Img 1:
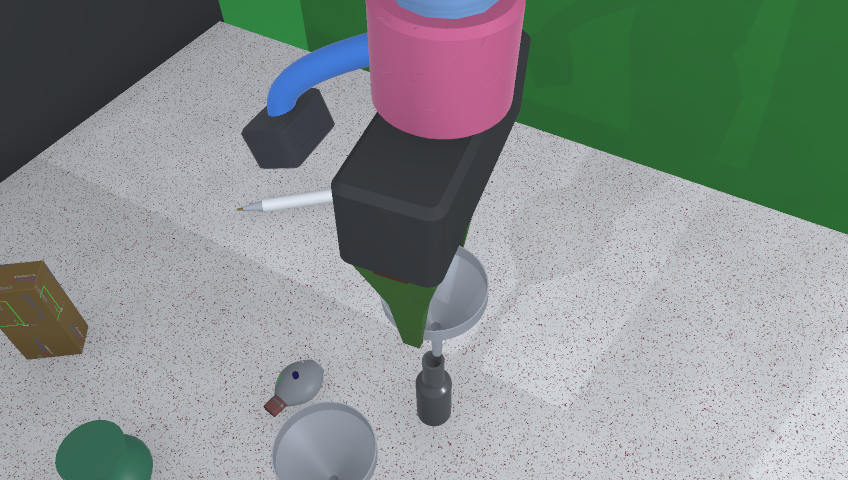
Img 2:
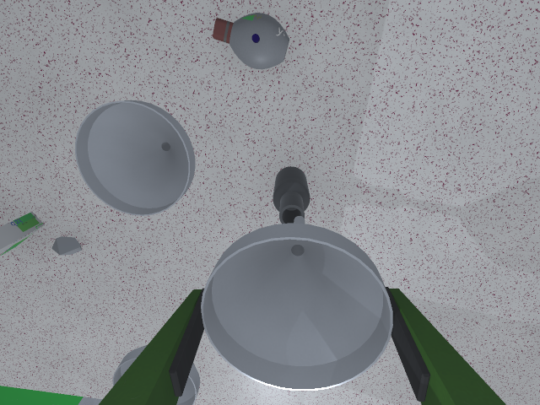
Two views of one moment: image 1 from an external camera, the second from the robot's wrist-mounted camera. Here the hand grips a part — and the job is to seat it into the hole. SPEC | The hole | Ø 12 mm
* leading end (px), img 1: (437, 352)
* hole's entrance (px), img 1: (433, 359)
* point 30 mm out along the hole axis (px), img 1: (432, 335)
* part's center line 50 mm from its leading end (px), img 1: (435, 314)
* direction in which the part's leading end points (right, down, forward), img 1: [0.04, 0.61, 0.79]
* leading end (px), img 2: (299, 220)
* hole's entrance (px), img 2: (291, 216)
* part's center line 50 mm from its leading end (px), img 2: (296, 267)
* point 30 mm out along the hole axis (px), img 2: (292, 239)
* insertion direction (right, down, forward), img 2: [0.06, -0.35, 0.94]
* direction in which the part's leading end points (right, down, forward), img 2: [0.11, -0.35, 0.93]
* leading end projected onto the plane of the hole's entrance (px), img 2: (299, 218)
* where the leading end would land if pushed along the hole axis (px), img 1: (437, 355)
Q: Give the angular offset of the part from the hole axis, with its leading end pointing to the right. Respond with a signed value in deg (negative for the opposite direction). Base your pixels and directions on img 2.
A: 3
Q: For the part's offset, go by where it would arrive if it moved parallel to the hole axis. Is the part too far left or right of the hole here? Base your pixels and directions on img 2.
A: right
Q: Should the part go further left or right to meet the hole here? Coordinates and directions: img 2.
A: left
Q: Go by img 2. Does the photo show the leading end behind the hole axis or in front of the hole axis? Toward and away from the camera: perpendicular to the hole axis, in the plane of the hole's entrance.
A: behind
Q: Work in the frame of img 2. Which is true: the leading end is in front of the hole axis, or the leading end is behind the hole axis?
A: behind
